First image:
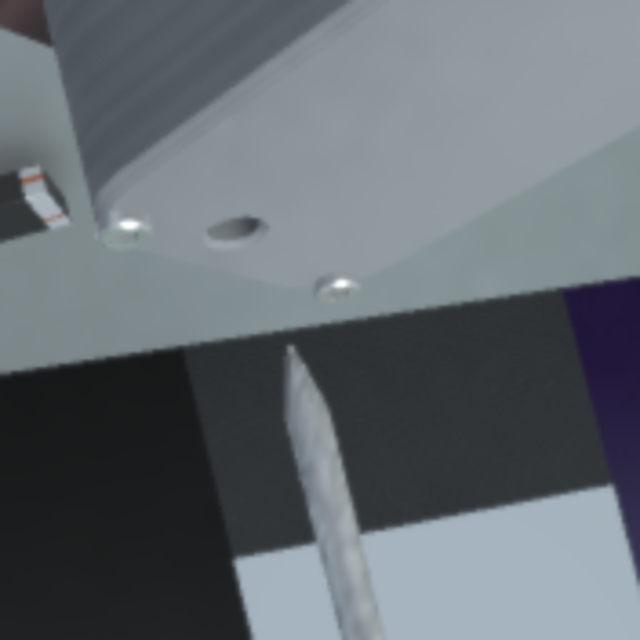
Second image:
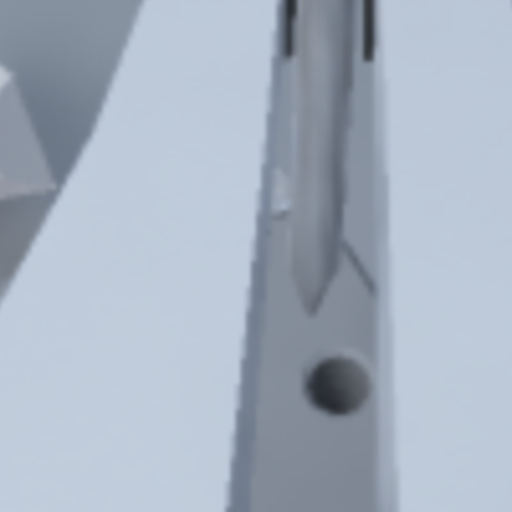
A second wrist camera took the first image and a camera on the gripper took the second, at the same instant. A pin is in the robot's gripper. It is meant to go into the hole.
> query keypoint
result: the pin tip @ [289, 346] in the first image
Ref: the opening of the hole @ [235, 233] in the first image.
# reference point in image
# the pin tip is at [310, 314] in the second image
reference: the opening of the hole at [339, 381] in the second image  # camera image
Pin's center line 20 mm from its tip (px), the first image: [331, 512]
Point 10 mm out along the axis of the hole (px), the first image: [255, 313]
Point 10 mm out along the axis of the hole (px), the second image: [342, 331]
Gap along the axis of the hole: 15.6 mm
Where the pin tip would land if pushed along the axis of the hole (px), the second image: [307, 393]
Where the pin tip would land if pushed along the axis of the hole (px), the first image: [258, 221]
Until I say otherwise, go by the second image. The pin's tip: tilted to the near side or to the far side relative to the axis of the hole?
Near side
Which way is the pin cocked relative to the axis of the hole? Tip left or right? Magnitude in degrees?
1° left
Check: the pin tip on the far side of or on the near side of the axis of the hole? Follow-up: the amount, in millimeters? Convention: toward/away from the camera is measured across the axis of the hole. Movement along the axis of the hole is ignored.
1.4 mm to the near side
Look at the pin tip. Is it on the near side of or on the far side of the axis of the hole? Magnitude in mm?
1.4 mm to the near side
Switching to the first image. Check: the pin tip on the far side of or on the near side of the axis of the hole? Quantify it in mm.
1.8 mm to the near side
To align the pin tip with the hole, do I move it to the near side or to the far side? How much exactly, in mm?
1.8 mm to the far side
